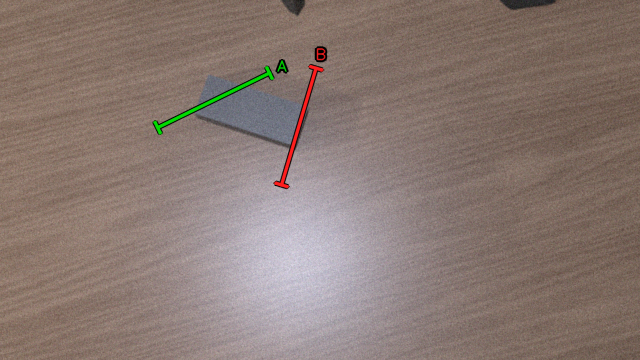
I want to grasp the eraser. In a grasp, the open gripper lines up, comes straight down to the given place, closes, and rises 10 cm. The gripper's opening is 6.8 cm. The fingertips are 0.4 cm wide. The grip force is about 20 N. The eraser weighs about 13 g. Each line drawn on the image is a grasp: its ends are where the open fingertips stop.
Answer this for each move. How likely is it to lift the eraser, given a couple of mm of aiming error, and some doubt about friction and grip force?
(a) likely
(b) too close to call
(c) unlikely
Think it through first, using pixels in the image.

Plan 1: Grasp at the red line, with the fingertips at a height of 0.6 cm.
Open fingertips: (281, 184) and (316, 68)
Way in: clear.
The fingers overlap it by 0.7 cm from their tips.
Width at the pads: 2.2 cm
Once gripped, the pads press on it head-on.
Weight: about 13 g
Center of mass: (252, 112), 2.7 cm horizontally from the middle of where it's gripped
The pads can hold that.
Answer: a
